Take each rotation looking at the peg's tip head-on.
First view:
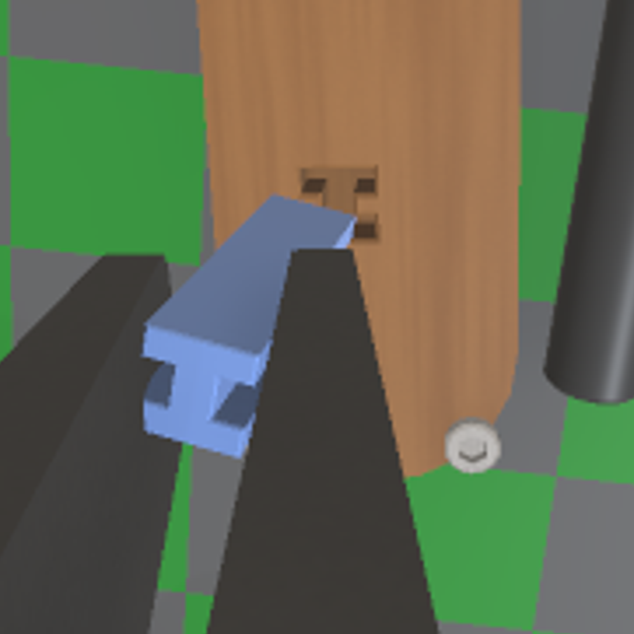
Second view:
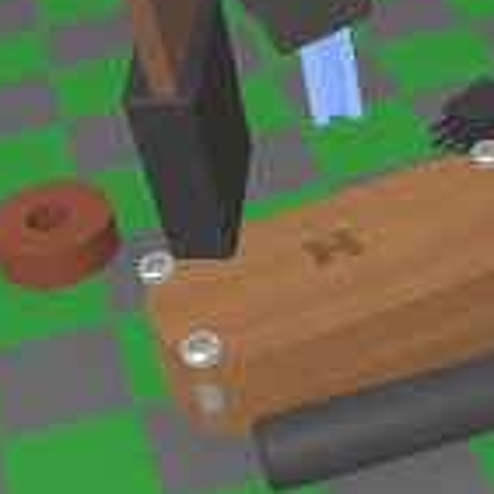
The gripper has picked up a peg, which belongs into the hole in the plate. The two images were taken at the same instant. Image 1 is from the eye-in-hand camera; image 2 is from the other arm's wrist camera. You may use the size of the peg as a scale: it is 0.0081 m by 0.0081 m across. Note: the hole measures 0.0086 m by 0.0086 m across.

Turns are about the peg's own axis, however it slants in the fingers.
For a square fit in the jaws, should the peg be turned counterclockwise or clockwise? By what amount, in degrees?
14° clockwise
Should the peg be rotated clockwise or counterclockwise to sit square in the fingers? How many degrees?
14° clockwise
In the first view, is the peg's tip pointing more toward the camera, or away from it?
Away
